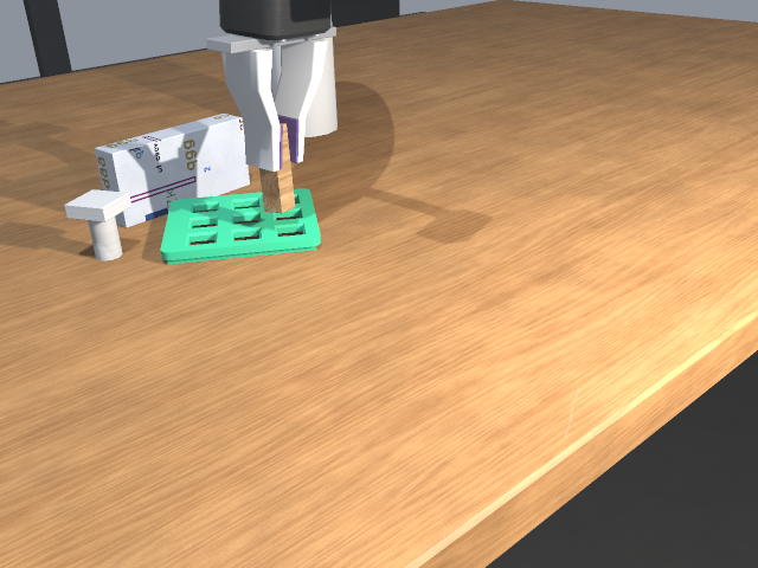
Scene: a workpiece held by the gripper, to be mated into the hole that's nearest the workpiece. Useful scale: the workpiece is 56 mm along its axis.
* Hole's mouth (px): (290, 229)
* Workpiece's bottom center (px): (279, 209)
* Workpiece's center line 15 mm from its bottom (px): (277, 187)
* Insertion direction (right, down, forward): [0.04, 0.89, 0.45]
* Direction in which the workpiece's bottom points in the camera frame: [0.06, 0.93, 0.36]
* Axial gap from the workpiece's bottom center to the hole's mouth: 15 mm
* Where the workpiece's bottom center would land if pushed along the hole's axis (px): (282, 230)
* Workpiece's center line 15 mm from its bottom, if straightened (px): (277, 188)
